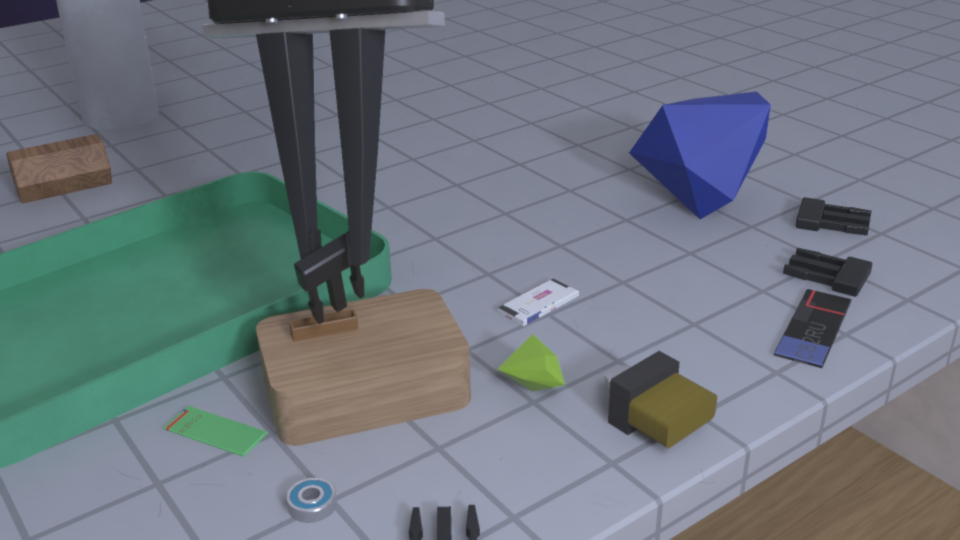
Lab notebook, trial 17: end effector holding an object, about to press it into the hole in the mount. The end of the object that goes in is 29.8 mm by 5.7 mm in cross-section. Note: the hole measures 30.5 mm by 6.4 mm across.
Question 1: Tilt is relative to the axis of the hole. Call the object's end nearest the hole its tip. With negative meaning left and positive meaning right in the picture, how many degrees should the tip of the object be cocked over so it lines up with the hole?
-3°

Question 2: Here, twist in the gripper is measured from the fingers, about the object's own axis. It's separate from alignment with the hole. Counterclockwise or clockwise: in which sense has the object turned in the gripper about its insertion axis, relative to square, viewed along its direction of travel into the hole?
Clockwise

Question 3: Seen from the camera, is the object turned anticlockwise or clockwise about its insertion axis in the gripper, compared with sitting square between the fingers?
Clockwise

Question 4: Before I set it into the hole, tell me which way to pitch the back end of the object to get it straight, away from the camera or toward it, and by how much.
Away from the camera by 22°

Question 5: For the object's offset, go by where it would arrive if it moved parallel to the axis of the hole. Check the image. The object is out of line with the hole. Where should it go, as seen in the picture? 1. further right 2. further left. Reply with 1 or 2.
2

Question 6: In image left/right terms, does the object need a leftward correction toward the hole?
Yes

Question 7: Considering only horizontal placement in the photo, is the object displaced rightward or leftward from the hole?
It's displaced rightward.

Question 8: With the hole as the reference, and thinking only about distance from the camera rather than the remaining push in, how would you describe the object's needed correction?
Further from the camera

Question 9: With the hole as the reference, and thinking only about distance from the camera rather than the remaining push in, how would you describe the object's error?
Closer to the camera than the target

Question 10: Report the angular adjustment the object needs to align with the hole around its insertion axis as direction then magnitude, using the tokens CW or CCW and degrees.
CW 21

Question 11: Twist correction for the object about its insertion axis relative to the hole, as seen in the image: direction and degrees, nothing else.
clockwise 21°
